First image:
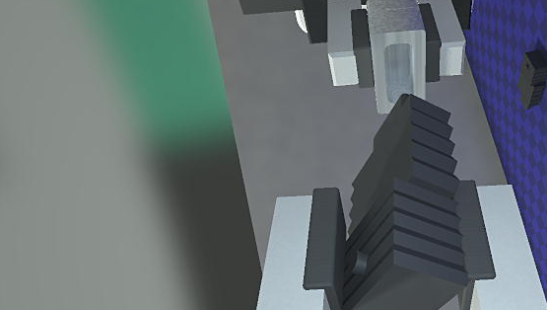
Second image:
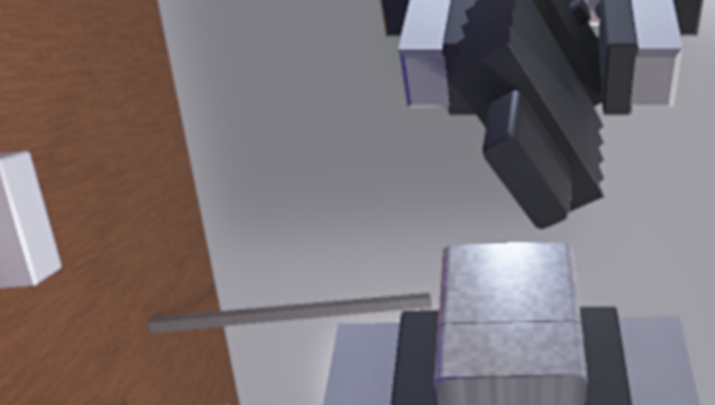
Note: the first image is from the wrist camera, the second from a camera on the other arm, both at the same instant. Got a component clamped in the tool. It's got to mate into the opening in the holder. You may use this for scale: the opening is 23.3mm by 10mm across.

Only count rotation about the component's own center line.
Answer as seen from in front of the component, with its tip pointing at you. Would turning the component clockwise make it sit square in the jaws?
yes
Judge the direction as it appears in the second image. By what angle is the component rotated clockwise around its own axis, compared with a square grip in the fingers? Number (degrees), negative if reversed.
-31
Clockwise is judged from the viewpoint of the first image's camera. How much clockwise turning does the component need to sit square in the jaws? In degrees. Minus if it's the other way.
-31
